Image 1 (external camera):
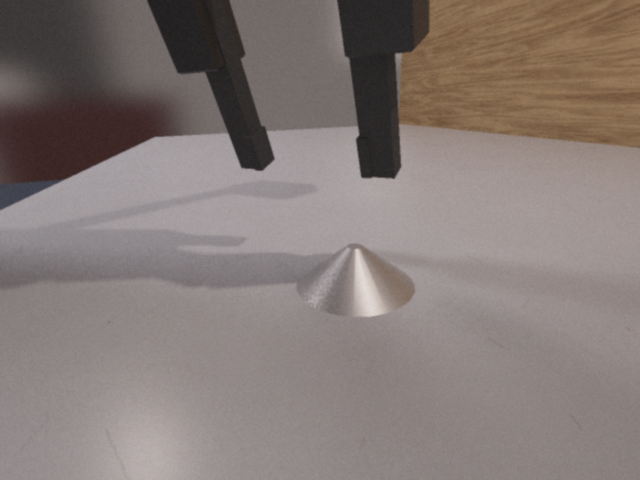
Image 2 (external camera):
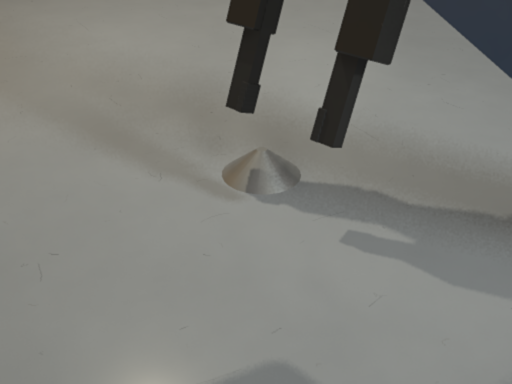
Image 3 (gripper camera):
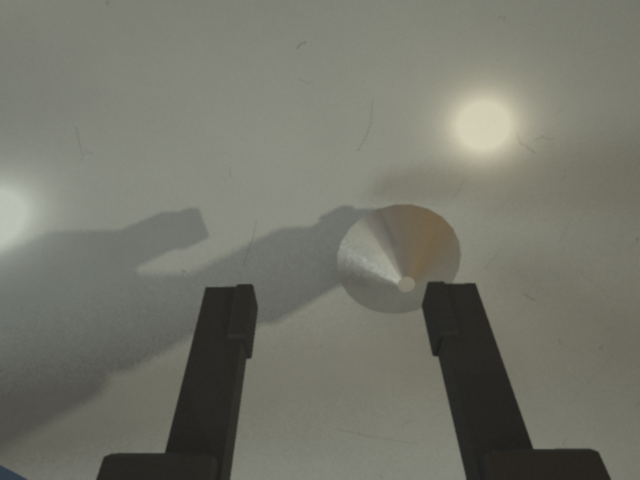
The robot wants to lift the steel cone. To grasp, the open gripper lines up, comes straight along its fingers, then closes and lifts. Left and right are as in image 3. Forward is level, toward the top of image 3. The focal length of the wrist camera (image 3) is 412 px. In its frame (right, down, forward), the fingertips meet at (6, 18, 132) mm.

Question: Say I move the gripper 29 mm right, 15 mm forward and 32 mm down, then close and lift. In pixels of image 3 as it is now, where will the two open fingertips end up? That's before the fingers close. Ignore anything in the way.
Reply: (342, 216) and (485, 214)

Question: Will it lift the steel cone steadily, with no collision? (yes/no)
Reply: no

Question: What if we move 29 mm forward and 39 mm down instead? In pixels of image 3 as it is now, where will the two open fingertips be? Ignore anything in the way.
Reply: (266, 174) and (408, 172)

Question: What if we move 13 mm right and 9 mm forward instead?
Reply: (294, 271) and (468, 268)

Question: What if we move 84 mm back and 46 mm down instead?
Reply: (279, 387) and (386, 386)

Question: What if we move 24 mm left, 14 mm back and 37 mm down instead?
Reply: (212, 276) and (341, 275)
